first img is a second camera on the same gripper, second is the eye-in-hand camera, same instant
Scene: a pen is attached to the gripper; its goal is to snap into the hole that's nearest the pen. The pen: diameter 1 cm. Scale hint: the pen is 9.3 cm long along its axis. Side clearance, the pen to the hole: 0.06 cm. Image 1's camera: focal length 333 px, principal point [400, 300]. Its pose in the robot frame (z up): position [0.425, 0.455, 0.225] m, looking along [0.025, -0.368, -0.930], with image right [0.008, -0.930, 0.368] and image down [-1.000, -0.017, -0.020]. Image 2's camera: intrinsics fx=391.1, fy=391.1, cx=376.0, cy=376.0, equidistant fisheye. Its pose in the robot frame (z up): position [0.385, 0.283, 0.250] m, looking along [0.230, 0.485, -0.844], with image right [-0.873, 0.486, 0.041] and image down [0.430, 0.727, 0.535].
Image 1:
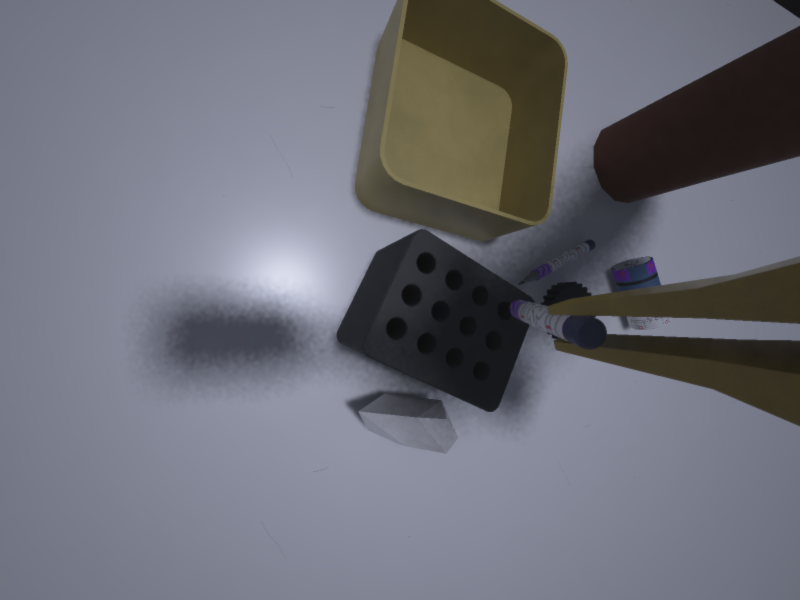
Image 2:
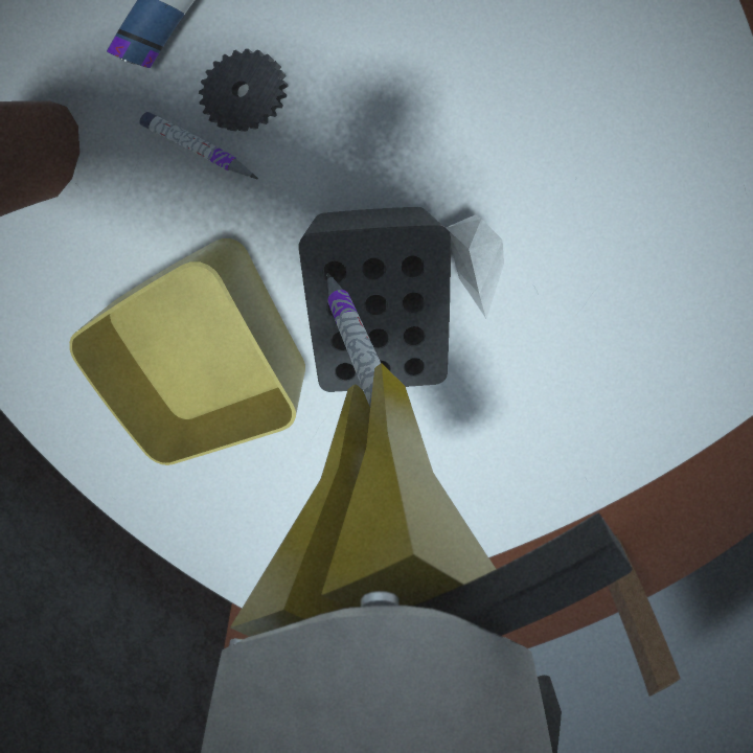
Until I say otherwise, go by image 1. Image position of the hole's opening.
[505, 310]
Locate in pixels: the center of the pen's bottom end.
[509, 305]
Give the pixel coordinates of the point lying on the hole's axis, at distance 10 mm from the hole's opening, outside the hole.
[517, 310]
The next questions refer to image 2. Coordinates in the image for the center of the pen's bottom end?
[327, 273]
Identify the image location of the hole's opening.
[334, 272]
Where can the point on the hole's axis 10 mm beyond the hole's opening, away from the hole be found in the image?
[333, 278]
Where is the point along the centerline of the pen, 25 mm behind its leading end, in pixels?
[341, 306]
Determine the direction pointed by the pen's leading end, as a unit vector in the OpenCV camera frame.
[-0.33, -0.74, 0.58]
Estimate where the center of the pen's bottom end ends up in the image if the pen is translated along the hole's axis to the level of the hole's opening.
[328, 273]
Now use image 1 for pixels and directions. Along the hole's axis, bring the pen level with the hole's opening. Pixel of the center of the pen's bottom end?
[507, 305]
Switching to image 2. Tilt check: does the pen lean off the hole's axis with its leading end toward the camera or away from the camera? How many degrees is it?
15 degrees toward
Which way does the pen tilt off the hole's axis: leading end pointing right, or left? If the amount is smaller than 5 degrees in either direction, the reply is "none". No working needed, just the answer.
Left
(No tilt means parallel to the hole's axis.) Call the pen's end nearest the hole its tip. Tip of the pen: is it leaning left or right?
Left.
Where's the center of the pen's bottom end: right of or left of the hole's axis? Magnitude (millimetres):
2.9 mm left
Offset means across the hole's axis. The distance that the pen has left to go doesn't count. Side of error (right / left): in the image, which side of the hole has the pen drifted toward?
Left
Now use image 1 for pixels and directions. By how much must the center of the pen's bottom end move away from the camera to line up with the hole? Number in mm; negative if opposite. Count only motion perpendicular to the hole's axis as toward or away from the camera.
-1.3
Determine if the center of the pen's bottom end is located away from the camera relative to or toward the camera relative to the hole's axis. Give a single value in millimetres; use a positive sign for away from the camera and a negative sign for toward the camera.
1.3
